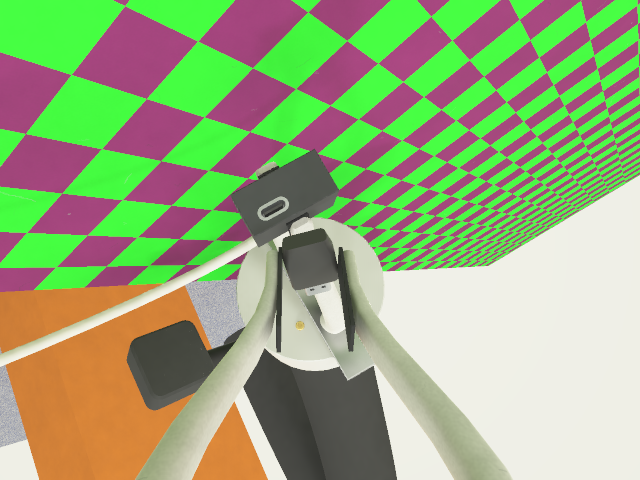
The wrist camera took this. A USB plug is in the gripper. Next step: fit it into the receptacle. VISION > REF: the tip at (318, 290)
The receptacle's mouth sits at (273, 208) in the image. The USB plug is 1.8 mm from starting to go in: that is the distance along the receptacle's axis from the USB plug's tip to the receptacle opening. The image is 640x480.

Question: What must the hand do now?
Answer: Tilt the USB plug's tail end 11 degrees right and 29 degrees down in the image, pivoting on its tip. Roll it 17 degrees counterclockwise, as seen from its tail end. Shift the USB plug 1.47 cm left and 2.67 cm up in the image. Then slide it straight in.
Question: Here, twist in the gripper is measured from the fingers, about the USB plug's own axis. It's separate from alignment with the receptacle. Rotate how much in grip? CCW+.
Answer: -10°
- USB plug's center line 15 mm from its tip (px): (311, 263)
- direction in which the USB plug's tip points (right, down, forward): [0.15, 0.60, 0.78]
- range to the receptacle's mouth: 17.3 cm
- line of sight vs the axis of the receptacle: 12 degrees
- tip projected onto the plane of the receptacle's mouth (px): (318, 290)
